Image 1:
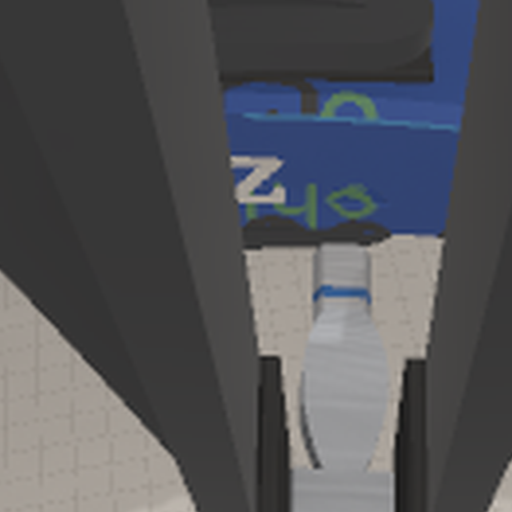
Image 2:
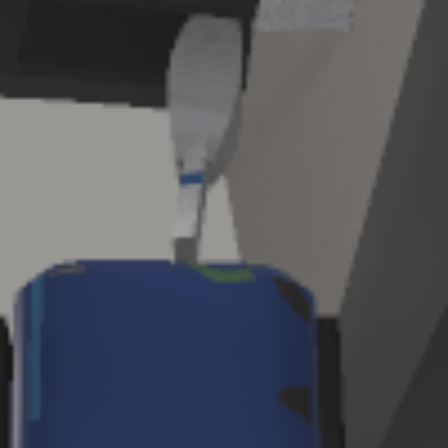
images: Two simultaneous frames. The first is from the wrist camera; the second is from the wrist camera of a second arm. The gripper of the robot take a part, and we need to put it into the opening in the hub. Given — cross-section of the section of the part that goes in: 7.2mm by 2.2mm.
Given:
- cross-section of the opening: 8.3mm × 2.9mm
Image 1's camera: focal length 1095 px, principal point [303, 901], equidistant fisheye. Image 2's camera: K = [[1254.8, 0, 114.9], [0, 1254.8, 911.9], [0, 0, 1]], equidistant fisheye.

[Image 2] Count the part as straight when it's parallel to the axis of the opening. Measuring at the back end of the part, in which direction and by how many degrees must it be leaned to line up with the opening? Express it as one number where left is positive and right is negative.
+7.0°
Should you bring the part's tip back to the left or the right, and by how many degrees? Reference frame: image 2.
The right, 7.0°
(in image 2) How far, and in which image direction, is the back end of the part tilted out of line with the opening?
7.0° to the right
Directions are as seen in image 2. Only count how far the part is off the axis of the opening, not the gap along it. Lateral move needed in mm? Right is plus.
1.4 mm
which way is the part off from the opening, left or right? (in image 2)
left
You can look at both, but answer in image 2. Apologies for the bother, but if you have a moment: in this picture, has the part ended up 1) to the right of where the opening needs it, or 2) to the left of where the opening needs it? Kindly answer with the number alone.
2
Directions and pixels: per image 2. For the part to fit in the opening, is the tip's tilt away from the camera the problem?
No
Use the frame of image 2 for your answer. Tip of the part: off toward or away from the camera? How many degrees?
Toward, 4.5°
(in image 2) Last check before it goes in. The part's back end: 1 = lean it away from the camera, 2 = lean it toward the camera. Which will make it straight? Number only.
2
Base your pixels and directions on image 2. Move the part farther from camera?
Yes
